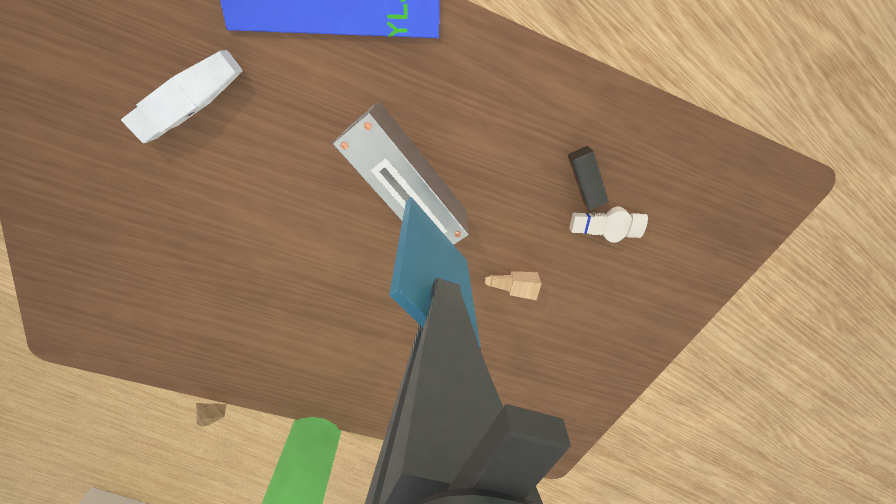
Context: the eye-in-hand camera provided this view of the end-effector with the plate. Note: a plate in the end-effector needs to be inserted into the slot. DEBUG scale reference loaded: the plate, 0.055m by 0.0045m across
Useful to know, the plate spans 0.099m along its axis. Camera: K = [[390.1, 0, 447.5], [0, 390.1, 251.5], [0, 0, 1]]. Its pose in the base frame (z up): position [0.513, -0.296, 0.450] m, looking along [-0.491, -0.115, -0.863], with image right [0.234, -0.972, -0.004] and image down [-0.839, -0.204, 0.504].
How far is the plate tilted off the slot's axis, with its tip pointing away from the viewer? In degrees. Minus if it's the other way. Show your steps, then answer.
If it were straight, the plate would be seen about 27° from end-on
It's seen about 25° from end-on
Its rear end leans 27 - 25 = 2° toward the viewer, so its tip points away from the viewer
Final answer: 2
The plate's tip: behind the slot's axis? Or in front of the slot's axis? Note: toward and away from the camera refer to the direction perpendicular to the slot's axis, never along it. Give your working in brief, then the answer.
Tip at (437, 231), slot at (410, 202)
Gap along the axis ≈ 21.4 mm
Pushed straight in, it lands at (438, 217)
Its miss has a component of 10.5 px away from the viewer
Scale that way ≈ 1.39 px/mm
Offset = 10.5 / 1.39 = 7.6 mm
Final answer: behind
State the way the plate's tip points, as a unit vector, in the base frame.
[-0.05, 0.03, -1.00]
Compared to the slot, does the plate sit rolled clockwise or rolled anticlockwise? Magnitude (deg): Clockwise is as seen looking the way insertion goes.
1° anticlockwise
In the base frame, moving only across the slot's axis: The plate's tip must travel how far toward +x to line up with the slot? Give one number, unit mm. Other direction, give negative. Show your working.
Move to the right ≈ -19.7 mm, along [0.08, -1.00, 0.00]
Move away from the viewer ≈ -7.6 mm, along [-1.00, -0.08, 0.00]
x: -19.7 × 0.08 + -7.6 × -1.0 = 6.0 mm
Final answer: 6.0
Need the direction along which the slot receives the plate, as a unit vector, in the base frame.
[0.00, 0.00, -1.00]
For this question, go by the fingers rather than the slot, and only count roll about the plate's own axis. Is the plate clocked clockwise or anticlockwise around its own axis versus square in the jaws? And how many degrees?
32° clockwise
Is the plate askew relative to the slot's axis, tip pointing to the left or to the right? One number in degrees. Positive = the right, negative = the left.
-2
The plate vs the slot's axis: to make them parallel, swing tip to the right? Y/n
yes
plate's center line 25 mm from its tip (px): (438, 250)
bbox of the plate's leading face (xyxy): [405, 196, 467, 264]
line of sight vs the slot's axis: 24°
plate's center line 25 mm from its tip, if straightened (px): (436, 252)
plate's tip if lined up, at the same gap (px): (407, 216)
